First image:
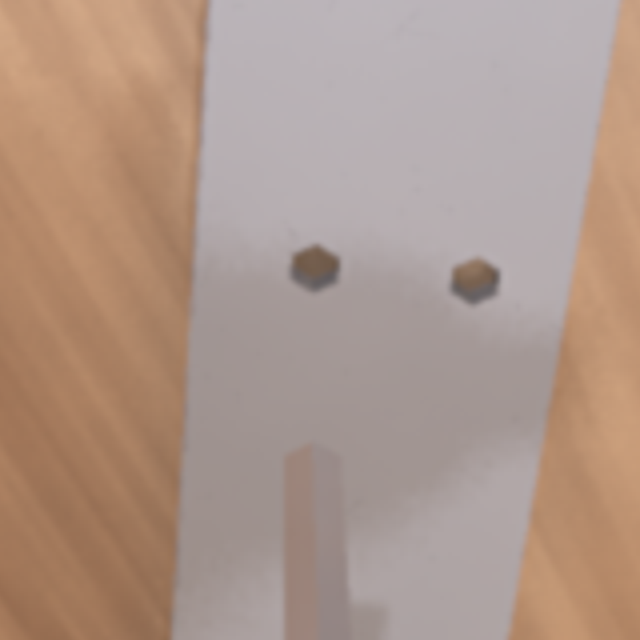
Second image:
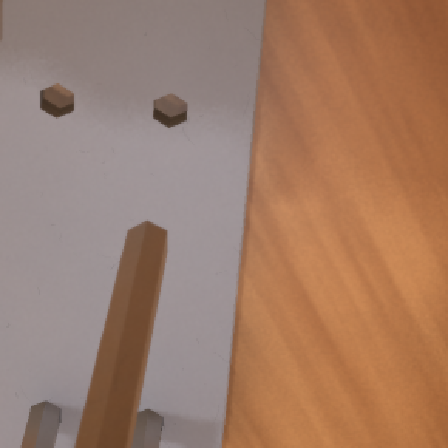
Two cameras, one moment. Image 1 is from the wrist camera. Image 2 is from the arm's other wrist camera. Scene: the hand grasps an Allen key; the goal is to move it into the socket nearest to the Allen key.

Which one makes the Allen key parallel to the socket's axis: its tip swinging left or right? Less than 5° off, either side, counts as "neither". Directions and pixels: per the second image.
neither

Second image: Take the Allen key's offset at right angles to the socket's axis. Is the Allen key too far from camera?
No

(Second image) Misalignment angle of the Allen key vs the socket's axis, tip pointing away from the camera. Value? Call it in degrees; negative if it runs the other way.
0

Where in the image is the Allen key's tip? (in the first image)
[312, 467]

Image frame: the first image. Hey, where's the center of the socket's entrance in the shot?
[314, 268]

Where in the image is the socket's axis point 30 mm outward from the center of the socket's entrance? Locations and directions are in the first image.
[313, 390]

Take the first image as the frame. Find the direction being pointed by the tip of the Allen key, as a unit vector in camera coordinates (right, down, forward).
[-0.03, -0.47, 0.88]

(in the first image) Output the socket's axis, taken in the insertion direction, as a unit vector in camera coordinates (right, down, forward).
[-0.01, -0.46, 0.89]

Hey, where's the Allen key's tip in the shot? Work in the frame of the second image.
[148, 238]

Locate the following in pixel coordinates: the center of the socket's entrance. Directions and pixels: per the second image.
[170, 110]

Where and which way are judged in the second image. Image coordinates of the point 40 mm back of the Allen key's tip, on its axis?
[109, 418]

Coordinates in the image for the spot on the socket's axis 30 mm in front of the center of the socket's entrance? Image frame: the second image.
[156, 195]

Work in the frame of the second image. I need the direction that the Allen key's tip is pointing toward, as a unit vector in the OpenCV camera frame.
[0.03, -0.36, 0.93]

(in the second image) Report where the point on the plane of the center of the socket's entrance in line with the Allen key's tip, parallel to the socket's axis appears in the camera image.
[170, 106]

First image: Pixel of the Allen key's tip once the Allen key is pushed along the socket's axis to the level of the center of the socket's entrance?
[314, 275]

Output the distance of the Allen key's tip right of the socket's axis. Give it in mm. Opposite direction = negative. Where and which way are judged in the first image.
0.0
